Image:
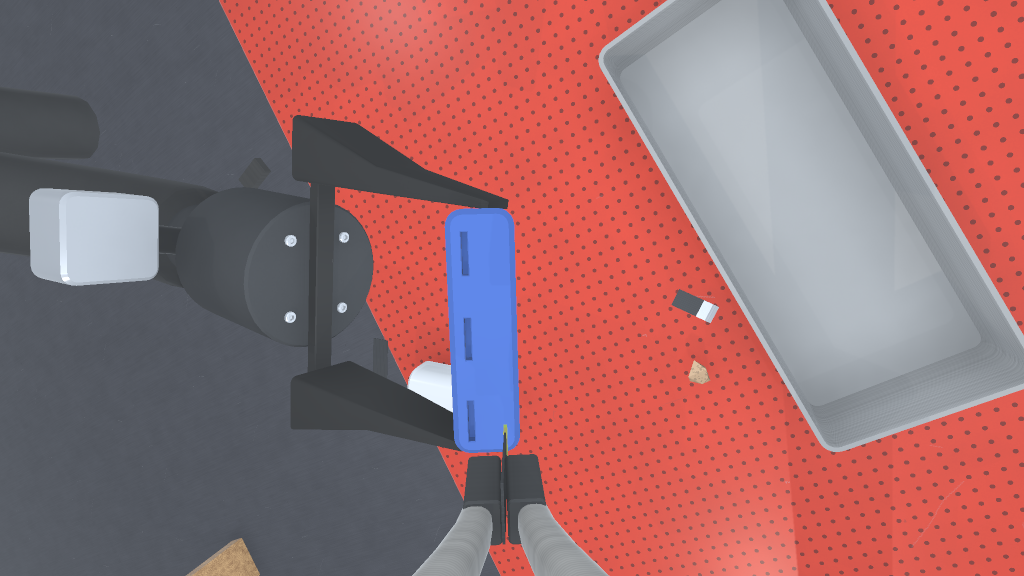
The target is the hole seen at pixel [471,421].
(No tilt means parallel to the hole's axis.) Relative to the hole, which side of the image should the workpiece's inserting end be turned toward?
Left
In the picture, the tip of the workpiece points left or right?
right
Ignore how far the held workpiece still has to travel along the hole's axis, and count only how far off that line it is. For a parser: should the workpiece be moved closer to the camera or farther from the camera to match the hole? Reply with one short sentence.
It should be moved closer to the camera.
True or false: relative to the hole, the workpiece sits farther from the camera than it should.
True
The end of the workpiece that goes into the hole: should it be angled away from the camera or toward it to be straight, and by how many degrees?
Toward the camera, 8°
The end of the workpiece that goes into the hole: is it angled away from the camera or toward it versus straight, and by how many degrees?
Away from the camera, 8°
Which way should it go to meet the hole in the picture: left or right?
Left
